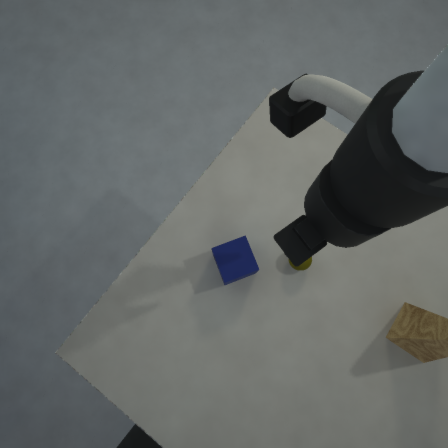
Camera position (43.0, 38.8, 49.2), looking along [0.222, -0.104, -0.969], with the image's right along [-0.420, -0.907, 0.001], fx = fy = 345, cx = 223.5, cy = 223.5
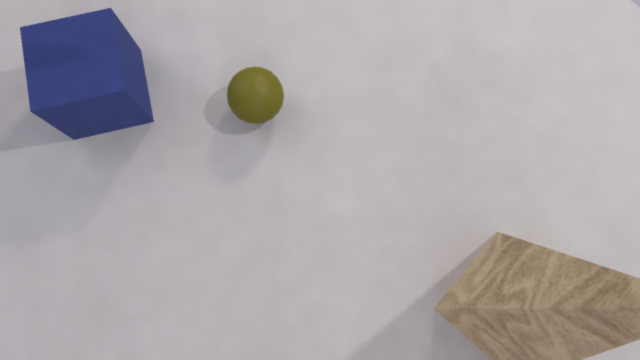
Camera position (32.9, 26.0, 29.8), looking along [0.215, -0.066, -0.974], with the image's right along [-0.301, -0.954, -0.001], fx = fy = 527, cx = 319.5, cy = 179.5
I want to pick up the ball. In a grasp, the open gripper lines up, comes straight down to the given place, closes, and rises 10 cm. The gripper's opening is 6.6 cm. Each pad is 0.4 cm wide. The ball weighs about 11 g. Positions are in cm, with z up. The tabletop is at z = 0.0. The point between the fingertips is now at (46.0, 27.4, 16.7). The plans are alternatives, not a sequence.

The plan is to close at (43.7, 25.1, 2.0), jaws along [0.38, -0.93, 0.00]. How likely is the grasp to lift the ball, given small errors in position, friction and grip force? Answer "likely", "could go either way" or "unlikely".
unlikely

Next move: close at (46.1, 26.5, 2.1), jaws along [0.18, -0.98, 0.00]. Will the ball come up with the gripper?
No.

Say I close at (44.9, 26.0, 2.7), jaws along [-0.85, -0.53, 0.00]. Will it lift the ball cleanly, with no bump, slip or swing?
No

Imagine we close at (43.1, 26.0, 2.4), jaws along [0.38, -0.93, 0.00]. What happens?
The fingers miss it, and close on air.

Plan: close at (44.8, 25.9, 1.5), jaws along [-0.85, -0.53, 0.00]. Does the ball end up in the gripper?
Yes
